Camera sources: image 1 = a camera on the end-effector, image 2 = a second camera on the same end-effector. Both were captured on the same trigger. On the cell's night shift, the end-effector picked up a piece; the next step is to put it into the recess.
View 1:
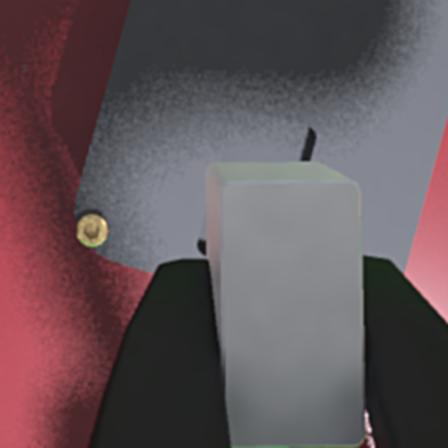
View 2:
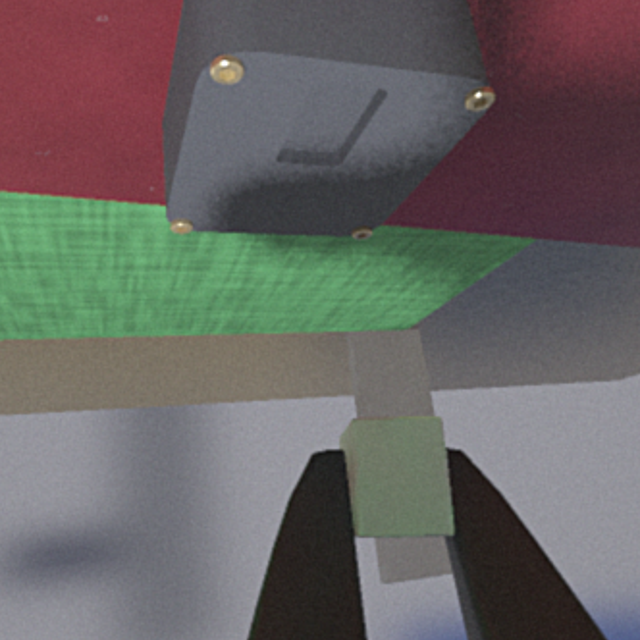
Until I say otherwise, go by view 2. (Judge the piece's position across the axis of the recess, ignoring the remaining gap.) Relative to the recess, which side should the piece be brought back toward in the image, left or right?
Left

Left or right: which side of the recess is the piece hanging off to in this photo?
right

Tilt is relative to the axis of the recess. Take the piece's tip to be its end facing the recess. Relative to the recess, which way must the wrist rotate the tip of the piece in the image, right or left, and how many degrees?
Left, 5 degrees
